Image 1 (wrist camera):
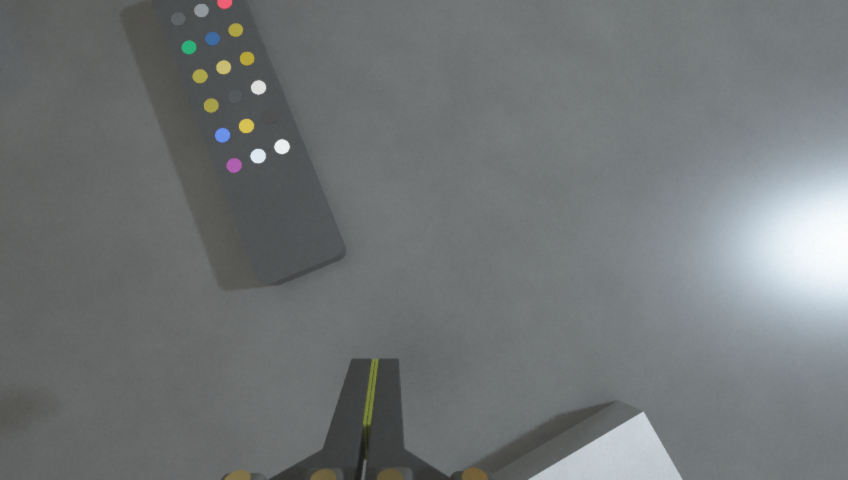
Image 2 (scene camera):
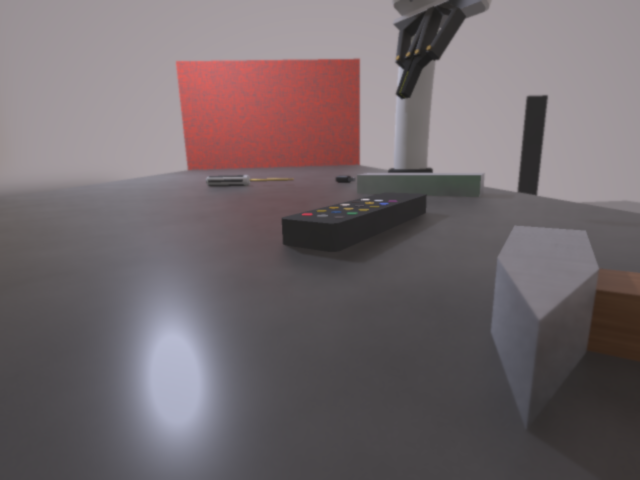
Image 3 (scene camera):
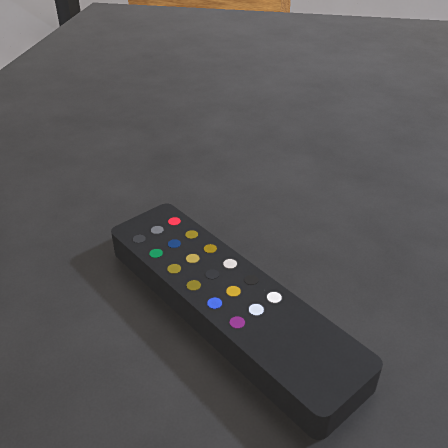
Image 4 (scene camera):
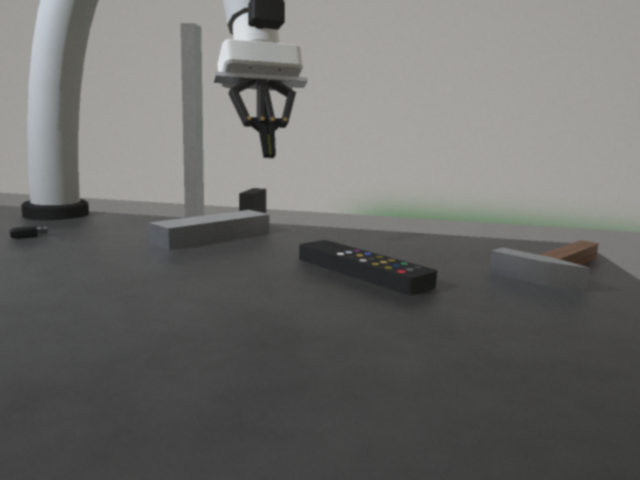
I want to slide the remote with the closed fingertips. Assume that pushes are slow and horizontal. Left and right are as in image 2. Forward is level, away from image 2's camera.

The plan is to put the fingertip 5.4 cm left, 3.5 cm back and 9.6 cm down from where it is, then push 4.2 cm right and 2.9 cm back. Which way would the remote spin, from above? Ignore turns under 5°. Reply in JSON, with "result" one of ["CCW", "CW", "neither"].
{"result": "CW"}
